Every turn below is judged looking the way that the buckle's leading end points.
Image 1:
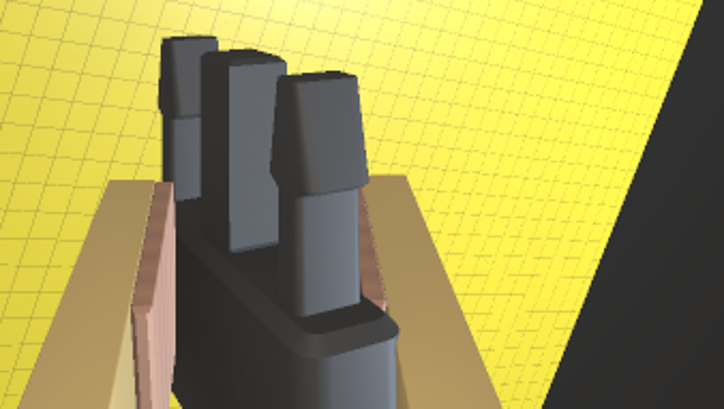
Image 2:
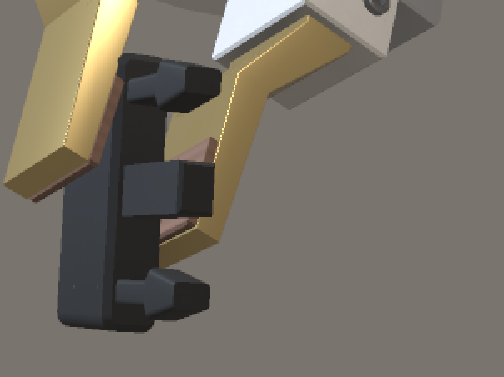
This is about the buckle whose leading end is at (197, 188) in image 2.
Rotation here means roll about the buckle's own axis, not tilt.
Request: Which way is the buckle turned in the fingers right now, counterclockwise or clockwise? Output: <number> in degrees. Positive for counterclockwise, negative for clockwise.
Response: -24
